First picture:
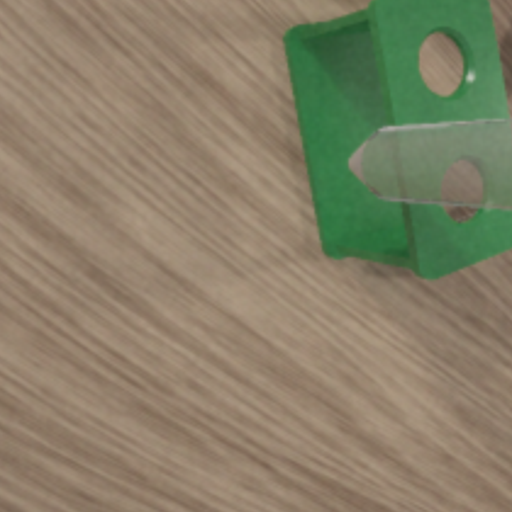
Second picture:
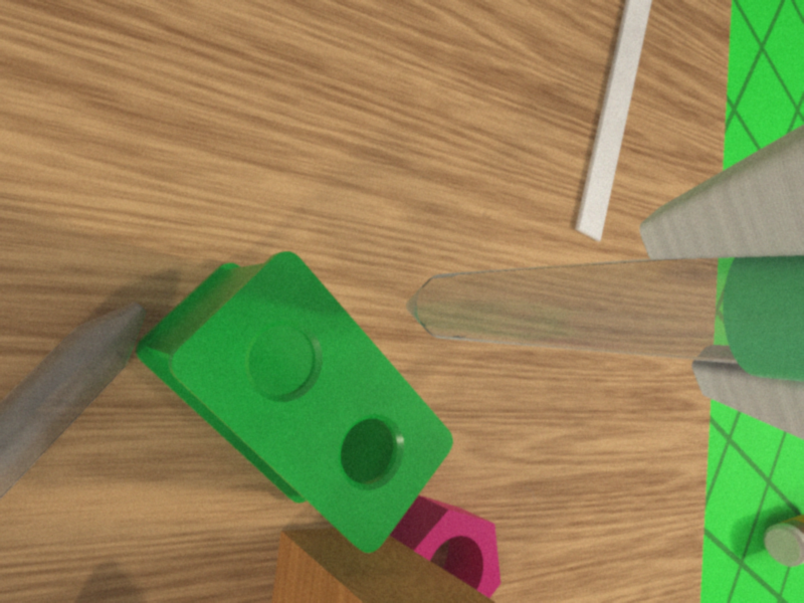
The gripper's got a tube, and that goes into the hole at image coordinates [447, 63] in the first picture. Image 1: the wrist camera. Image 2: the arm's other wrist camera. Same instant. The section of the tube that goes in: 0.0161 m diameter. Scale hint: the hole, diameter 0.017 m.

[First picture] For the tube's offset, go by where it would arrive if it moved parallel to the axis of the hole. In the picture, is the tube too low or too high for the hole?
It's too low in the picture.
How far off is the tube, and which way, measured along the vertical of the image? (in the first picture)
22.2 mm toward the bottom
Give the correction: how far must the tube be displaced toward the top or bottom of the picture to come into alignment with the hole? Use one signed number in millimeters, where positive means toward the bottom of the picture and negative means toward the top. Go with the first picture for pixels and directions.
-22.2 mm
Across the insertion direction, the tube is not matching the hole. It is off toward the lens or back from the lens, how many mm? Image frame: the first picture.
Toward the lens, 32.7 mm.
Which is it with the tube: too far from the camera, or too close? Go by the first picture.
Too close to the camera, 32.7 mm.
